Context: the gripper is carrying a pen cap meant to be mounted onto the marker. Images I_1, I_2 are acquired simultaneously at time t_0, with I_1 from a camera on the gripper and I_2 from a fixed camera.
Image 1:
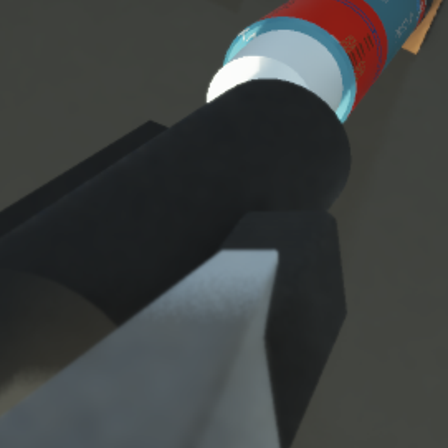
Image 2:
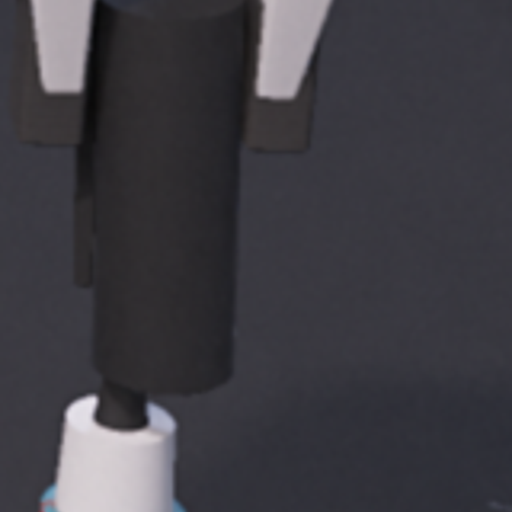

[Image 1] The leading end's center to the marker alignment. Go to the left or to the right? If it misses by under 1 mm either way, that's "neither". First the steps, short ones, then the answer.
Leading end at (276, 151), marker at (239, 127)
Gap along the axis ≈ 1.0 mm
Pushed straight on, it lands at (278, 148)
Its miss has a component of 36.5 px to the right
Scale that way ≈ 8.11 px/mm
Offset = 36.5 / 8.11 = 4.5 mm
So: Left
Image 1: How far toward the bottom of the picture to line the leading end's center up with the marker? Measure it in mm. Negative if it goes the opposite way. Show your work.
Leading end at (276, 151), marker at (239, 127)
Gap along the axis ≈ 1.0 mm
Pushed straight on, it lands at (278, 148)
Its miss has a component of 21.3 px toward the bottom of the picture
Scale that way ≈ 7.73 px/mm
Offset = 21.3 / 7.73 = 2.8 mm
So: -2.8
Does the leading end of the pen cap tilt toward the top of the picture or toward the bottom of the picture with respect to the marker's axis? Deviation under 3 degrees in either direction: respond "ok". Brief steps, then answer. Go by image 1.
Leading end at (276, 151)
50 mm back along its center line: (43, 365)
If it were straight, that would be at (80, 369)
The difference has a component of 4.0 px toward the top of the picture
At about 12.0 px/mm, that's 4.0 / 12.0 = 0.3 mm
Its tail end leans asin(0.3 / 50) = 0° that way
So: ok
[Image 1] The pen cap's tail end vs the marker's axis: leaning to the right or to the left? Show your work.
Leading end at (276, 151)
50 mm back along its center line: (43, 365)
If it were straight, that would be at (80, 369)
The difference has a component of 36.2 px to the left
At about 13.55 px/mm, that's 36.2 / 13.55 = 2.7 mm
Its tail end leans asin(2.7 / 50) = 3° that way, so its leading end points to the right
So: Left
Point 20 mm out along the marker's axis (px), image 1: (176, 185)
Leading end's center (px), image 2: (163, 365)
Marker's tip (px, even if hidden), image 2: (125, 362)
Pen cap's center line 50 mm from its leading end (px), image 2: (170, 14)
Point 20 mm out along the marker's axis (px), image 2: (136, 224)
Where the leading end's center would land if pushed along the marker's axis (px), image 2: (162, 372)
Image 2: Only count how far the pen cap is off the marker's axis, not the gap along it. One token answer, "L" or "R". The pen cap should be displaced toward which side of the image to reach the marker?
L
